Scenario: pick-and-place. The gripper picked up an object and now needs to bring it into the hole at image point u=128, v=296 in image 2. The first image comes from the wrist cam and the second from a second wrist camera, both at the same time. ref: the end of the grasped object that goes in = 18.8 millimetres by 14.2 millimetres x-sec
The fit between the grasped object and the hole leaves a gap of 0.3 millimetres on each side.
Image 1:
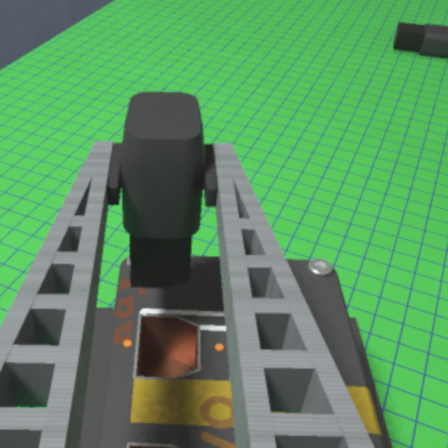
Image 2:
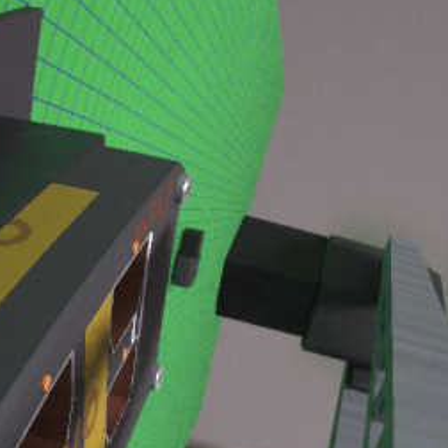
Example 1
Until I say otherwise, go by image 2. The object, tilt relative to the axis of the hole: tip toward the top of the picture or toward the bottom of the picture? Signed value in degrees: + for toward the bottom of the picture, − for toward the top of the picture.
0
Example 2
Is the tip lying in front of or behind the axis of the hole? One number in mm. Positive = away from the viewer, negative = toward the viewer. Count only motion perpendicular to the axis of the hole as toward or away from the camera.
+10.6
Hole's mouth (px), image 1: (168, 345)
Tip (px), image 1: (160, 262)
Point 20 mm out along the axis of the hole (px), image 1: (170, 290)
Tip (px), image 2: (228, 266)
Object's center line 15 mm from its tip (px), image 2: (302, 286)
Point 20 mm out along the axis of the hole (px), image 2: (234, 322)
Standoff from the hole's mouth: 15.5 mm
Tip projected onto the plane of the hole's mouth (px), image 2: (152, 248)
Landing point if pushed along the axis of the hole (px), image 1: (159, 304)
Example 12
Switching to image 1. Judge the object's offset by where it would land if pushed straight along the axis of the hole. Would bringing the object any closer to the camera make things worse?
No
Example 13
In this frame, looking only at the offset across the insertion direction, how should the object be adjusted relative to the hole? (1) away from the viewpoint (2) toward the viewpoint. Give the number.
2
